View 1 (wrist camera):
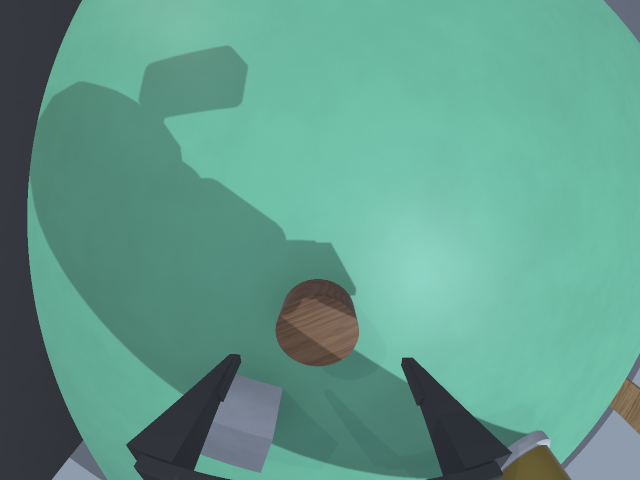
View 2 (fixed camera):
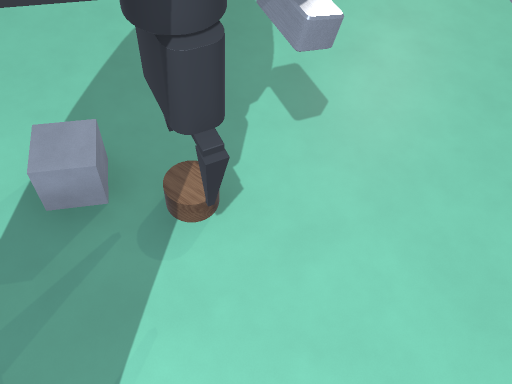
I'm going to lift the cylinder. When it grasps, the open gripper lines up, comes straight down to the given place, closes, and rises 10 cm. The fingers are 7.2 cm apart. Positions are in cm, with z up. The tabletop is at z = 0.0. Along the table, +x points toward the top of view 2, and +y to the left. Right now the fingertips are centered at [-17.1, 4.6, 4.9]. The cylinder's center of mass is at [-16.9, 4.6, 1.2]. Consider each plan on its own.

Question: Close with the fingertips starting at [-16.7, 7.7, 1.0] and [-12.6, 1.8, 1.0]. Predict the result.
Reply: It slips out as the fingers close.

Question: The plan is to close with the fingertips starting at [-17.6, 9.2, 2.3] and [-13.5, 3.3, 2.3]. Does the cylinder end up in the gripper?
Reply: No

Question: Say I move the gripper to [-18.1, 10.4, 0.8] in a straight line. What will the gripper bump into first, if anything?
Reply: The steel cube
